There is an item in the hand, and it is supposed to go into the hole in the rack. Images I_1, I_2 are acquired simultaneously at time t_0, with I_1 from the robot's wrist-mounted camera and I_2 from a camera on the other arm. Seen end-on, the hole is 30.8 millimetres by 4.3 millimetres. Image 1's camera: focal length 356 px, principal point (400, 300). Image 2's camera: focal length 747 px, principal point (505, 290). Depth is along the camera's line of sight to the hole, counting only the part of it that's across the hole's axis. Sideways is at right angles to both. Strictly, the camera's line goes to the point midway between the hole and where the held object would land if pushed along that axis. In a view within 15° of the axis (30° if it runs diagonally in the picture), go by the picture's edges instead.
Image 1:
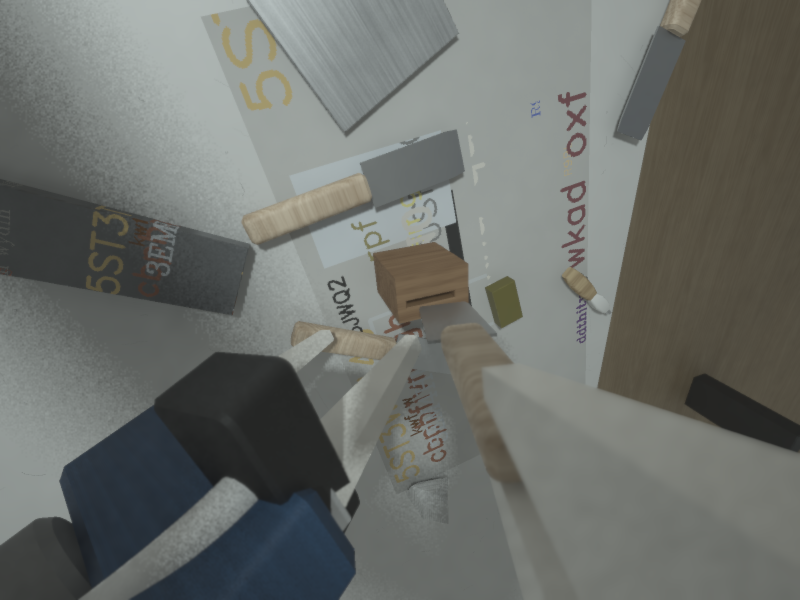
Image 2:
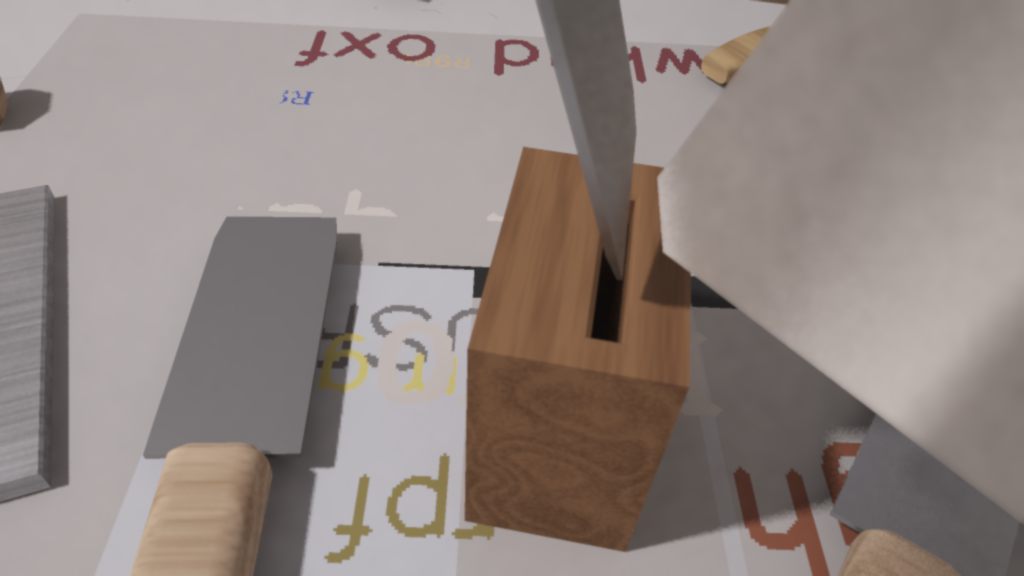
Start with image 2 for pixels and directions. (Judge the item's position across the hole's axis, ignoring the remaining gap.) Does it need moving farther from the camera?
No.

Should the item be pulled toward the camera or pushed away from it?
pulled

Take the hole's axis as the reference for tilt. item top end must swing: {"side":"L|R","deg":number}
{"side":"R","deg":14}

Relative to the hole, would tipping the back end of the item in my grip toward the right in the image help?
Yes

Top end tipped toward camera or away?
toward

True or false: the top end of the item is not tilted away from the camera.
True

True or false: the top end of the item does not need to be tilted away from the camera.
False
